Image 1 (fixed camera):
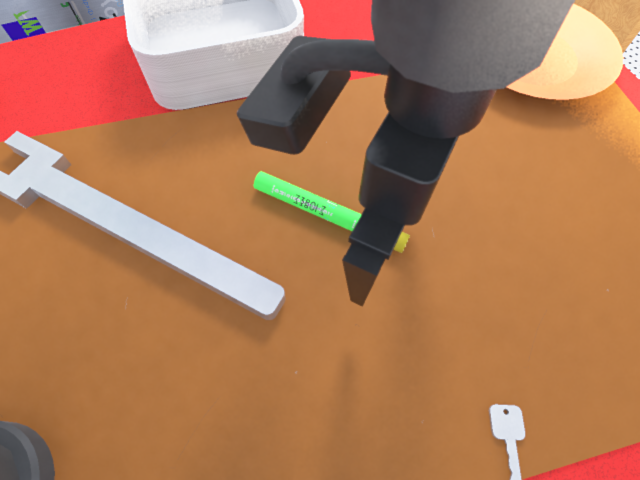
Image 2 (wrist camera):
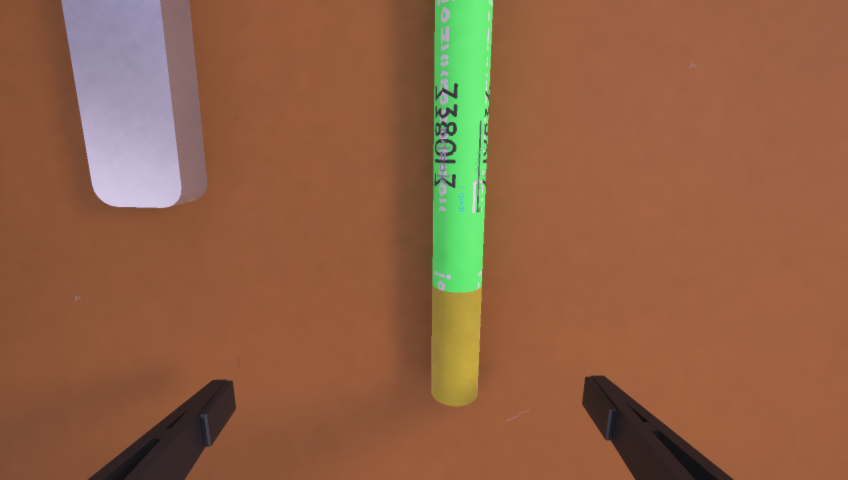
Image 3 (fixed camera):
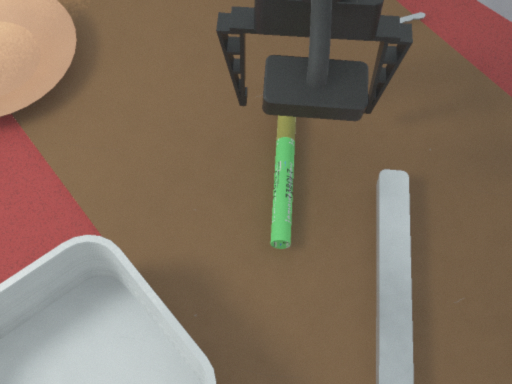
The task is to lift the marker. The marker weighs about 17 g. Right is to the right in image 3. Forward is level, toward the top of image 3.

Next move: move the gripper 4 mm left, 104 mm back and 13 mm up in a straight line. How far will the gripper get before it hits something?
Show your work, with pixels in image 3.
Path of the gripper's tip: [305, 105] to [306, 201]
Height above the table: 28 mm to 41 mm
Nothing is in the way.
Answer: All the way
